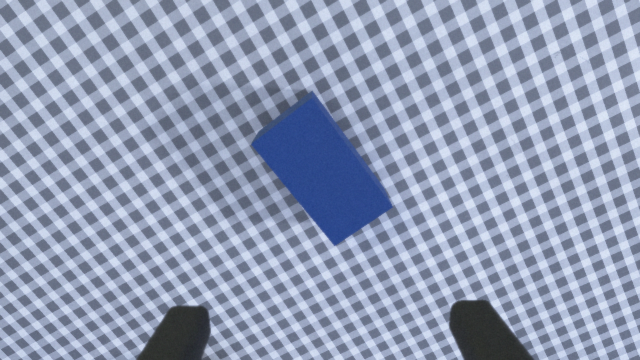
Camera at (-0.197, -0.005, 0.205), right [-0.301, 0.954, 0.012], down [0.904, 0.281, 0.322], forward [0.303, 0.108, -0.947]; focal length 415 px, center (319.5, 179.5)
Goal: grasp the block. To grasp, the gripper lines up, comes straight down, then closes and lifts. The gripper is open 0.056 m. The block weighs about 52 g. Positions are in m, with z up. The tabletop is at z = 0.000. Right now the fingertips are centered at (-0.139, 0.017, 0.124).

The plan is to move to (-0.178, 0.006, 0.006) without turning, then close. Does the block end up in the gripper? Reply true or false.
false

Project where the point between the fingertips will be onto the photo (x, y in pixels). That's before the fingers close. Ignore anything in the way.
(323, 87)
